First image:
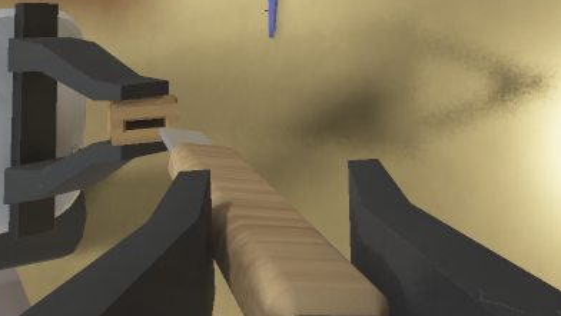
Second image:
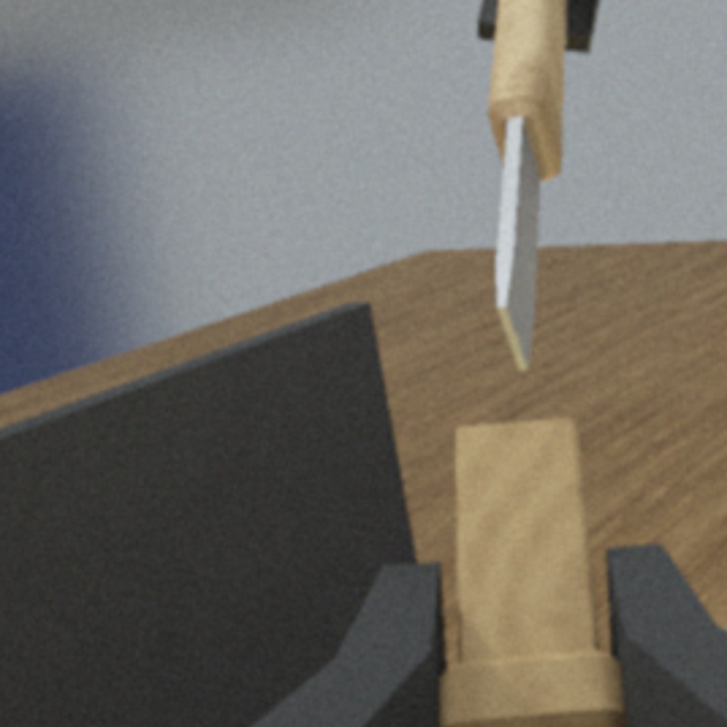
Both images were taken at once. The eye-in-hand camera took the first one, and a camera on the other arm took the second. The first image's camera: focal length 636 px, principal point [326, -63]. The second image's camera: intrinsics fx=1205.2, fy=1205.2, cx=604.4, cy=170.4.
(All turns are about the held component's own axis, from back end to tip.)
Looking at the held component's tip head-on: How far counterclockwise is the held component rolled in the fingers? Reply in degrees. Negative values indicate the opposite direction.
13

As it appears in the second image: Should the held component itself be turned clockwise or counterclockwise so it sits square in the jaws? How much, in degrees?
13° clockwise

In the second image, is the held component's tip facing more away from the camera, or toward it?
Toward
